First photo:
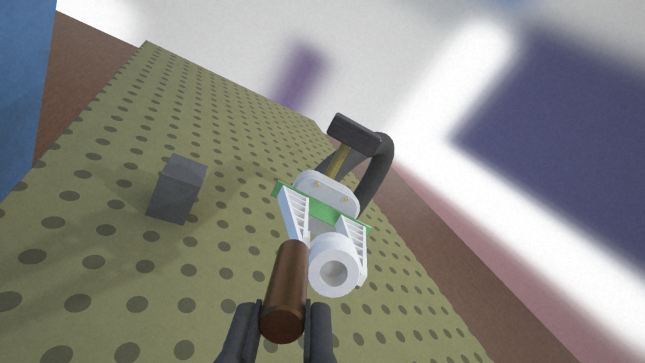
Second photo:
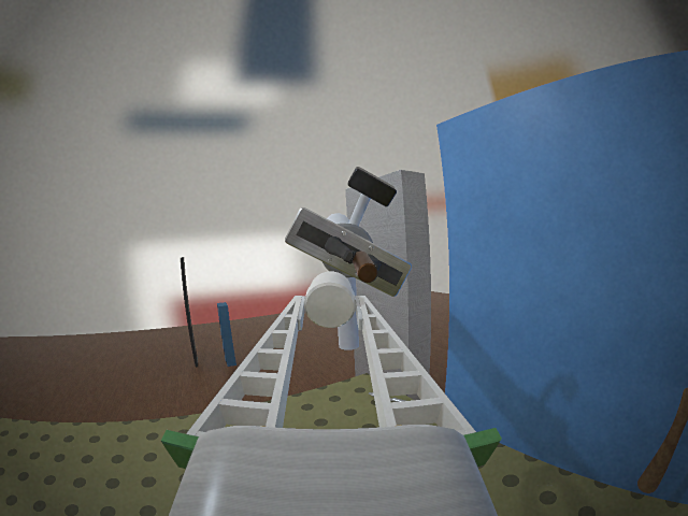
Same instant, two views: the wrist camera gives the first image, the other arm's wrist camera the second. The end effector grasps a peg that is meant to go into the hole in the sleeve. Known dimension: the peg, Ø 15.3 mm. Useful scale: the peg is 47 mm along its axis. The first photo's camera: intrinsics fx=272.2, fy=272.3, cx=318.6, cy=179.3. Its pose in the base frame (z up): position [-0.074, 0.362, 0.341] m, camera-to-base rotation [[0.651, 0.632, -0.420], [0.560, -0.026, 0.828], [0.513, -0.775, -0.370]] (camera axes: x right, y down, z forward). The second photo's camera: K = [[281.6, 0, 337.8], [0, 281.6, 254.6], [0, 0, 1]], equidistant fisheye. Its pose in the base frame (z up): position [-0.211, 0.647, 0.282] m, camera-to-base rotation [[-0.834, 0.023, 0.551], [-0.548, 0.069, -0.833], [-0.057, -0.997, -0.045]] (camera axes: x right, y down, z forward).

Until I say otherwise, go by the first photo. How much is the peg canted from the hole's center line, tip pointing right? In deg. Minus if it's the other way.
0

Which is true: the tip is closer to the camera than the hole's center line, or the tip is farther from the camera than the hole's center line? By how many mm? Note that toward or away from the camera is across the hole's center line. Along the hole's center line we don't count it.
19 mm closer

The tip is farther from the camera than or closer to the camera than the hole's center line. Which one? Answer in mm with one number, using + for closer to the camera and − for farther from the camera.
+19

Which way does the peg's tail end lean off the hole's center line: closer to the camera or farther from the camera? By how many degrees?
6° farther
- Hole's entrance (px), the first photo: (333,273)
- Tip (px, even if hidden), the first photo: (293,252)
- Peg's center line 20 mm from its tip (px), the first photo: (289,277)
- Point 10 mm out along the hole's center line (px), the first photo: (334,283)
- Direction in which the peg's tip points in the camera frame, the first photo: [0.00, -0.25, 0.97]
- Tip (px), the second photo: (368,273)
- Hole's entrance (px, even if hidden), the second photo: (330,290)
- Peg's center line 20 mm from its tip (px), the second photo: (364,266)
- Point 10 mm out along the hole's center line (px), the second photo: (331,285)
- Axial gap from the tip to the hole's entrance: 15 mm
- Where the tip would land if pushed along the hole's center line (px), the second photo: (370,281)
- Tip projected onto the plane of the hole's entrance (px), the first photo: (296,241)

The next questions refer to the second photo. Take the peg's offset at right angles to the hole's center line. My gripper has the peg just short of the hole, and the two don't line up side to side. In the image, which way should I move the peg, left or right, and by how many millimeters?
Left, 28 mm

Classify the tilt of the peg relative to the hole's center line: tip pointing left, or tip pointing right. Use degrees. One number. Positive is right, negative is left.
+3
